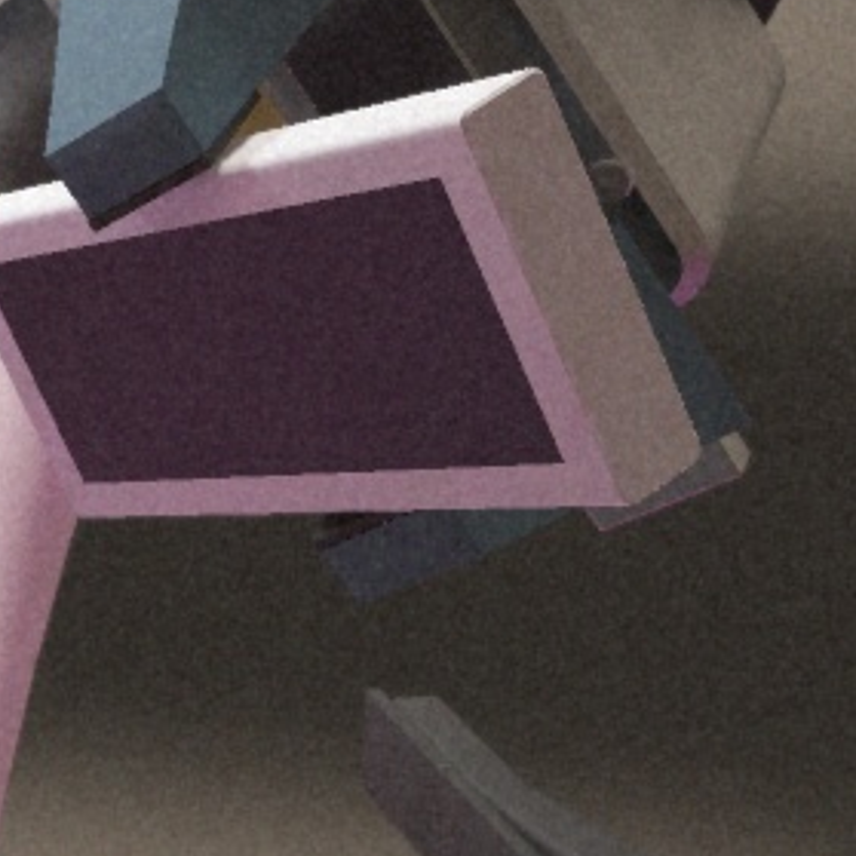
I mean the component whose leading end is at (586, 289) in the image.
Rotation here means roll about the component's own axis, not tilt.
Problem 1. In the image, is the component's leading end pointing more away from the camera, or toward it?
toward
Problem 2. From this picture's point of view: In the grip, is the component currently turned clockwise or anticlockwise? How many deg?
clockwise, 8.9 deg
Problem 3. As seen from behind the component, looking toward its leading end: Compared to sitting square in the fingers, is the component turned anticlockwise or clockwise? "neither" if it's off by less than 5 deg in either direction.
anticlockwise
